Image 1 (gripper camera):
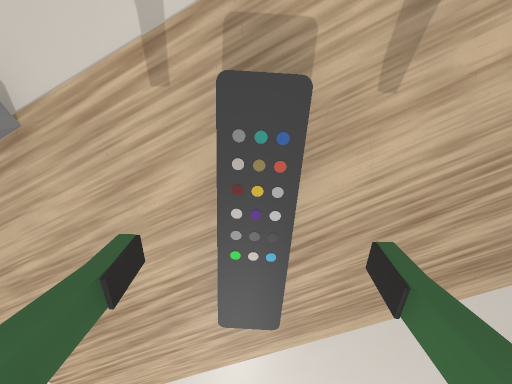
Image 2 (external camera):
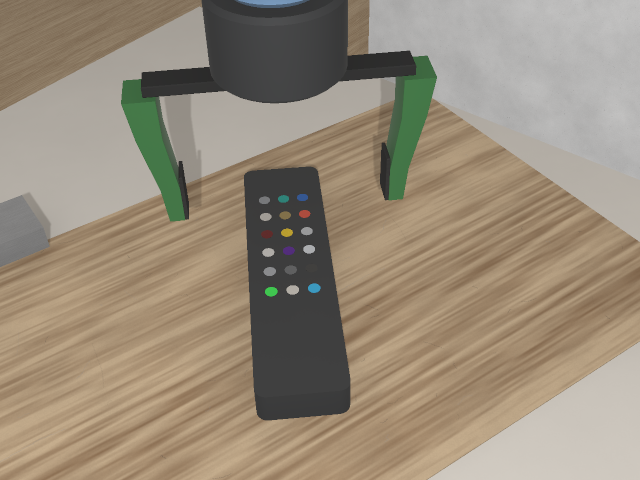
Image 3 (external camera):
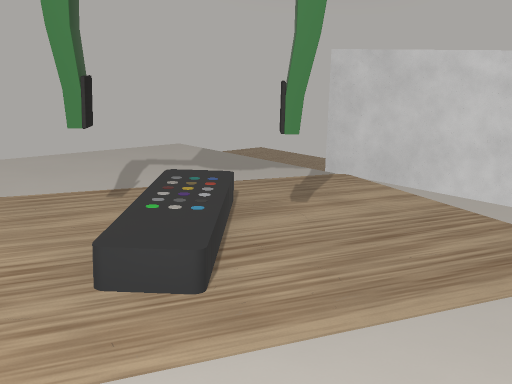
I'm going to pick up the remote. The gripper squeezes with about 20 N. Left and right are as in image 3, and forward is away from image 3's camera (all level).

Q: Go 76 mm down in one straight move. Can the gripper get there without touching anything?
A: No
